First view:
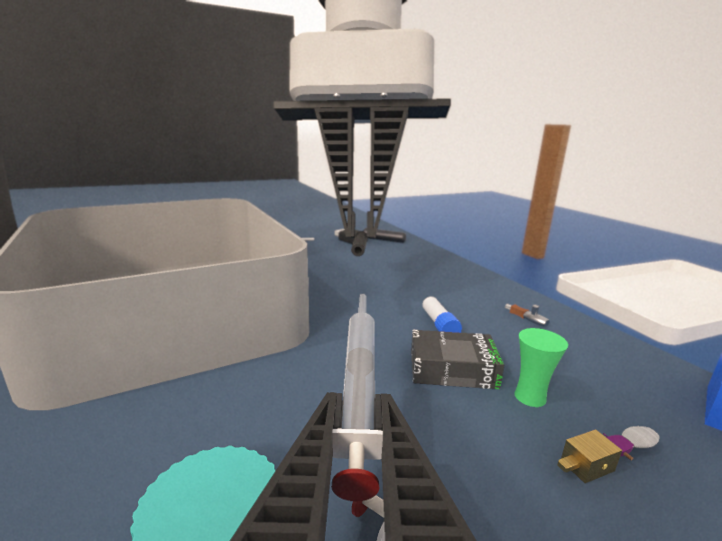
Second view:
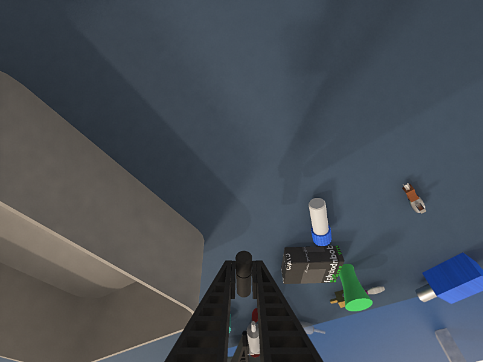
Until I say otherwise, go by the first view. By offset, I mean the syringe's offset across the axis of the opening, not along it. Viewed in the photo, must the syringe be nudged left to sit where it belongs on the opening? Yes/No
Yes

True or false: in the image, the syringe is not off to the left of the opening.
True

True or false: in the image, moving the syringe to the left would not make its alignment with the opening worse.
True

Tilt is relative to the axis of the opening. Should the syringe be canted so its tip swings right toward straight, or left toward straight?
Right

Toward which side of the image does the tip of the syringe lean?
Left

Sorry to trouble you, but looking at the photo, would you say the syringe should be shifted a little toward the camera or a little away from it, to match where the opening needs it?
toward

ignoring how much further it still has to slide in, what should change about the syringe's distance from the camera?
make it closer

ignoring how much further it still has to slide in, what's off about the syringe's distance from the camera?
it's too far

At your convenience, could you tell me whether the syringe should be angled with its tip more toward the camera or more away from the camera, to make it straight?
Away
